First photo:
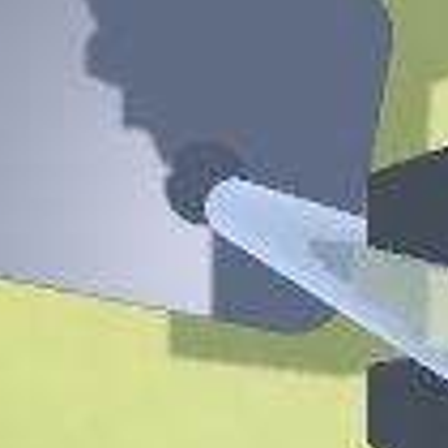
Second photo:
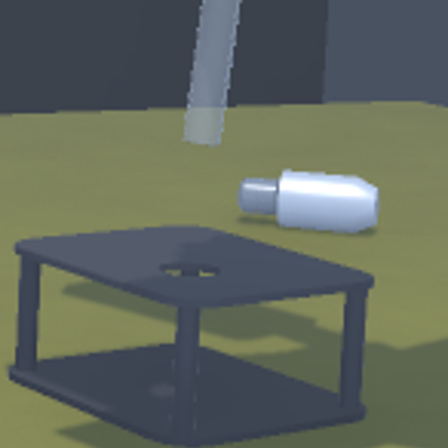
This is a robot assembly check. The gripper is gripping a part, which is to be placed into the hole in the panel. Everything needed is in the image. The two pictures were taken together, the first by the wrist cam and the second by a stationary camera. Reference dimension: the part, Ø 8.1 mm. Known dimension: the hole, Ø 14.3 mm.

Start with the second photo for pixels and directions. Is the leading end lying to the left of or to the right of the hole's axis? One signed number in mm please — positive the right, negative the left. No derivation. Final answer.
1
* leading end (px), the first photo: (233, 208)
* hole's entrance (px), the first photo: (206, 183)
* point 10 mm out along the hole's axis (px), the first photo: (211, 191)
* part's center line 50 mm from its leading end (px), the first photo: (321, 249)
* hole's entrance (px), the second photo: (189, 269)
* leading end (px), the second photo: (201, 141)
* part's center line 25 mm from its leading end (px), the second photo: (217, 29)
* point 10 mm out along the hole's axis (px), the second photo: (192, 225)
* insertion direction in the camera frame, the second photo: [-0.04, 0.99, 0.13]
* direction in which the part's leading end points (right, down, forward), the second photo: [-0.13, 0.98, 0.14]
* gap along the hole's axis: 29 mm
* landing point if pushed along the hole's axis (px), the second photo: (194, 270)
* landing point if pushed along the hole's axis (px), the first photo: (215, 184)
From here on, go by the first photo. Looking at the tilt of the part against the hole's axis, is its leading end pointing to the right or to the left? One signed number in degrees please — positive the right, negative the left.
-3.6
